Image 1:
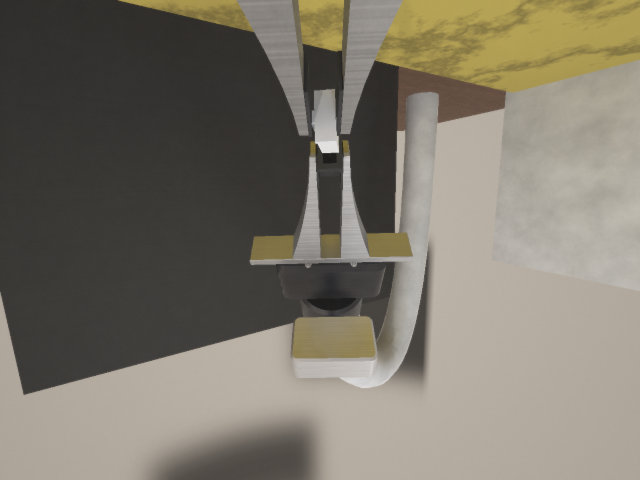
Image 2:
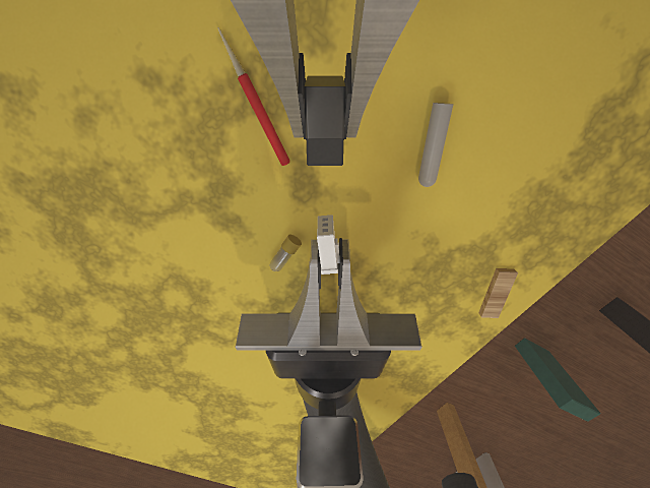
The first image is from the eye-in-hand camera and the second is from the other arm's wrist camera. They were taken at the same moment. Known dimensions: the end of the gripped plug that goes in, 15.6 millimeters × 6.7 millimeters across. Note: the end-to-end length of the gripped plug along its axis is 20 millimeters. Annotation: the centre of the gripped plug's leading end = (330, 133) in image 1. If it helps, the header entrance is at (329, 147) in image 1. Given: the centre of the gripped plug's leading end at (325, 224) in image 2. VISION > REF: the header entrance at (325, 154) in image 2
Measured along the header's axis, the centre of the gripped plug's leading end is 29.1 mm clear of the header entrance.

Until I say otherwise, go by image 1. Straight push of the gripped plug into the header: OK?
Not yet. Tilt the gripped plug's rear end 6° right, pivoting on its leading end. Move the gripped plug 2 mm up in the image. Then push it straight in.

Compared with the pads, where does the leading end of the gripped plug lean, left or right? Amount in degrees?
6° right

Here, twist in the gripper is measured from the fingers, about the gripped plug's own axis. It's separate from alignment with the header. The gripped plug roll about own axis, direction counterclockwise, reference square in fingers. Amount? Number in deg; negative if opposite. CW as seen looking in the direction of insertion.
0
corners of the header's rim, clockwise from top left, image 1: (322, 131), (336, 130), (336, 163), (322, 163)
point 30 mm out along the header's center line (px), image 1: (330, 127)
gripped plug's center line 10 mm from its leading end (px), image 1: (327, 125)
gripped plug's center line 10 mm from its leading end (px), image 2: (327, 244)
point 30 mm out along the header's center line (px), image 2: (325, 224)
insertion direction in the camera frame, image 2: [0.00, -0.81, -0.59]
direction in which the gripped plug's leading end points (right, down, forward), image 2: [-0.10, -0.80, -0.59]
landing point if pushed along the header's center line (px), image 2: (325, 156)
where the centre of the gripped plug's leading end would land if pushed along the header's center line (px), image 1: (329, 151)
